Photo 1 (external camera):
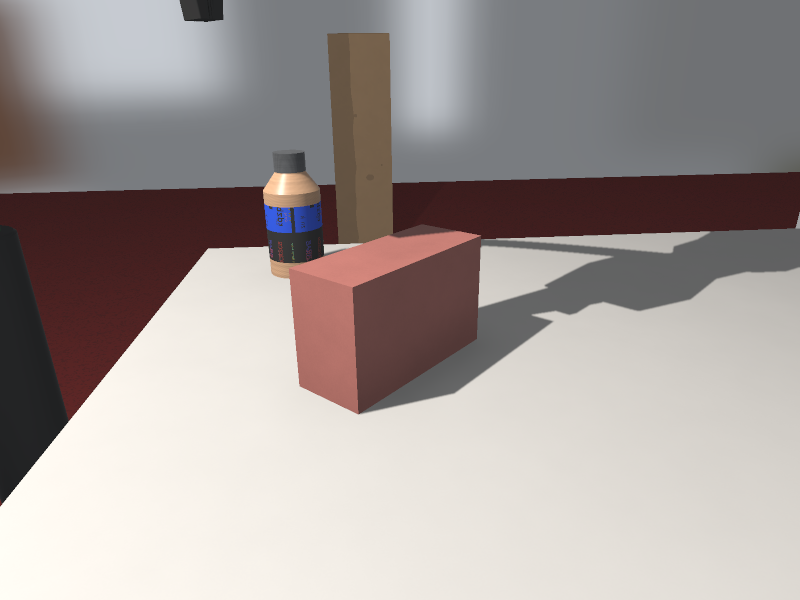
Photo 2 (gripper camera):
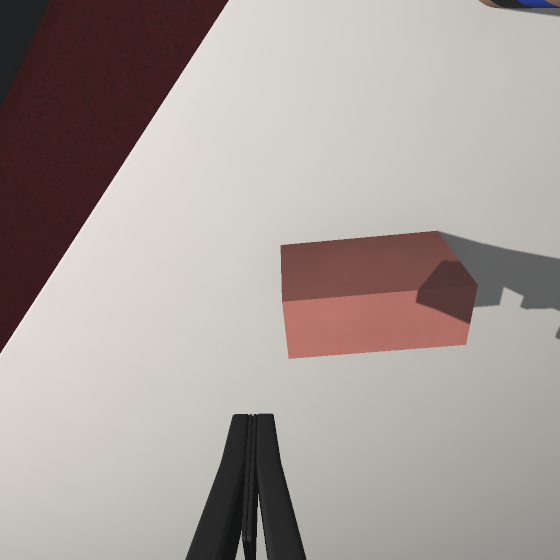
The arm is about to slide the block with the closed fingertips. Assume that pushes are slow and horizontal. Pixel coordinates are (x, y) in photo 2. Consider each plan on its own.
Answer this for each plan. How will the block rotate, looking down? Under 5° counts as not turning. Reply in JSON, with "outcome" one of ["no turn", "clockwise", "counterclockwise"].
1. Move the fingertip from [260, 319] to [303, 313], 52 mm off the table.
{"outcome": "no turn"}
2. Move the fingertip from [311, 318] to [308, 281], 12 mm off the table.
{"outcome": "clockwise"}
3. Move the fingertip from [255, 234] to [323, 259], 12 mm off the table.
{"outcome": "counterclockwise"}
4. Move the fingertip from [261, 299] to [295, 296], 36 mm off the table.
{"outcome": "no turn"}
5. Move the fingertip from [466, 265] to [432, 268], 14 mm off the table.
{"outcome": "no turn"}
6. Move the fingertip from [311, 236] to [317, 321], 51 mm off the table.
{"outcome": "counterclockwise"}
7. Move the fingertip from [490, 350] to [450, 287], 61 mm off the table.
{"outcome": "counterclockwise"}
